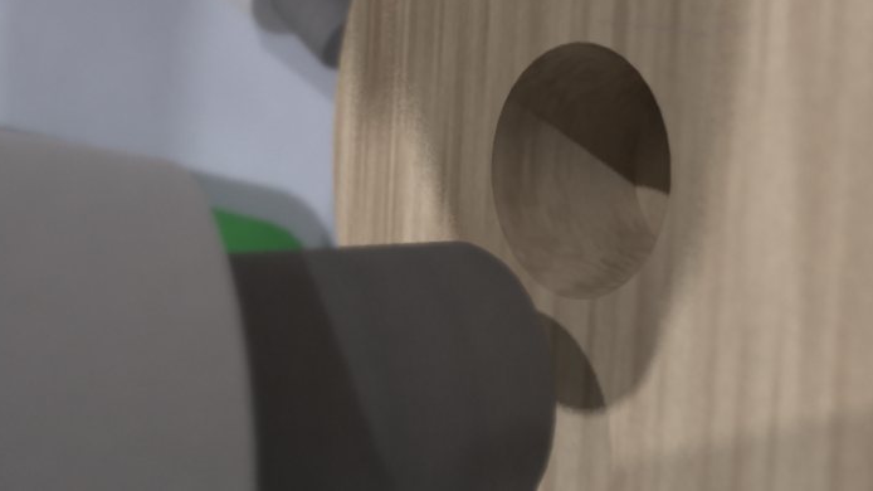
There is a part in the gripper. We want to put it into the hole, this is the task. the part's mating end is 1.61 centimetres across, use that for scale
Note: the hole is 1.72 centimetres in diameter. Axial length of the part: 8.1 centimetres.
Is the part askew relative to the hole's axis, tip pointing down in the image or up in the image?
down
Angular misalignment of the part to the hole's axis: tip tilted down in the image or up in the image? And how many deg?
2° down
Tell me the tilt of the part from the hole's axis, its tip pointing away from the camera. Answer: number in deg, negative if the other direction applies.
-2
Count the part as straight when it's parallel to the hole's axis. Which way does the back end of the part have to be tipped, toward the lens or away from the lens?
Toward the lens
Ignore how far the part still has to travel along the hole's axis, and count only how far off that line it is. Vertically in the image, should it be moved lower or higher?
Higher
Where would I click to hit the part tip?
(470,378)
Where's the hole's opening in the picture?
(570,170)
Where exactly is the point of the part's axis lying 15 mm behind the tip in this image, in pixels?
(191,434)
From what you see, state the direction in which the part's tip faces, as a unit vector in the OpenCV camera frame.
[0.74, 0.04, 0.67]
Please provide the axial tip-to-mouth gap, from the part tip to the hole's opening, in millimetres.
8.5
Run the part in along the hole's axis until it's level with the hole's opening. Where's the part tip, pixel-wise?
(574,352)
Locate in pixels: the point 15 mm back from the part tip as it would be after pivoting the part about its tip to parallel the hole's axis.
(194,447)
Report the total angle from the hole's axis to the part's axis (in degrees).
3
